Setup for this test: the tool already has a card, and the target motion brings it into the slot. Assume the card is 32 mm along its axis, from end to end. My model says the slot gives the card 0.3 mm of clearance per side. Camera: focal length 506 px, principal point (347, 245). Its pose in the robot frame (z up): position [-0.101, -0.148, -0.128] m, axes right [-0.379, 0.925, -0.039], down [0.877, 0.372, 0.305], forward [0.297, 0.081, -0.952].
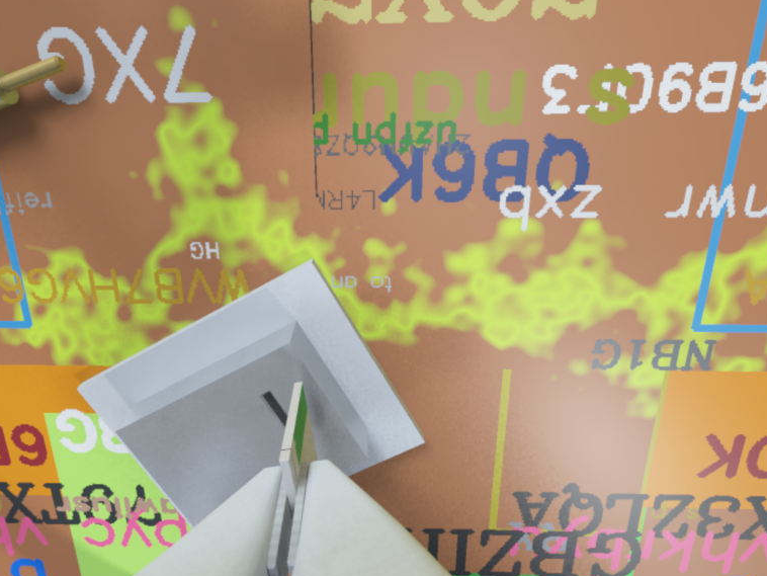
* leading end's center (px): (306, 420)
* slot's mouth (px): (288, 426)
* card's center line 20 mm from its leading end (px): (299, 469)
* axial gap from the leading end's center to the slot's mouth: 5.8 mm
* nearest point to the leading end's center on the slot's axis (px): (285, 439)
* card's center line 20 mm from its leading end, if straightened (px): (296, 473)
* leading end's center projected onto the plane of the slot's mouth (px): (308, 407)

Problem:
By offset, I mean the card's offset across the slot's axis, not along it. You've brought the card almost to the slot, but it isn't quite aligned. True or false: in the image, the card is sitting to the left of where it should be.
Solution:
False

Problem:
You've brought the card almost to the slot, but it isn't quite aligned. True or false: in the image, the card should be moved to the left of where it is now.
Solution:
True

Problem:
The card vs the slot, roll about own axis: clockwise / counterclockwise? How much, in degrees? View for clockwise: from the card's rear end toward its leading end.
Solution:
21° clockwise

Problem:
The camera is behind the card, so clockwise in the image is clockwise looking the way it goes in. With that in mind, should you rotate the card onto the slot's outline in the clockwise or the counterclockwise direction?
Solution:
Rotate it in the counterclockwise direction.

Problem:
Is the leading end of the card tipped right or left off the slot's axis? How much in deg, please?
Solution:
1° left

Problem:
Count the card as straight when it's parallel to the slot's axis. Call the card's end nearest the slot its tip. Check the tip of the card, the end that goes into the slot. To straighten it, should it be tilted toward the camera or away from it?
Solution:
Toward the camera

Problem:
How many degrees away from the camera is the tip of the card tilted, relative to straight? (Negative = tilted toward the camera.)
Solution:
4°

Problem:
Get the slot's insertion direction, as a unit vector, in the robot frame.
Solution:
[0.00, 0.00, -1.00]

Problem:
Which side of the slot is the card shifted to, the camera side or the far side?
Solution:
The camera side, 7.7 mm.

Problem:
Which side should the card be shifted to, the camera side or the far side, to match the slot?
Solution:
The far side, 7.7 mm.

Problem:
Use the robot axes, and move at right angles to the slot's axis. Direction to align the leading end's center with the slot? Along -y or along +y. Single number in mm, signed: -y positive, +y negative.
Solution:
3.2

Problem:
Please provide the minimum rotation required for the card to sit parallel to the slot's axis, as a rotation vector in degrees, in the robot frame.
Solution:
[1, 4, 0]

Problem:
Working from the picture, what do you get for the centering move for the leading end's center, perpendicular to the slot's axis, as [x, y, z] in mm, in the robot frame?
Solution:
[8.4, -3.2, 0.0]
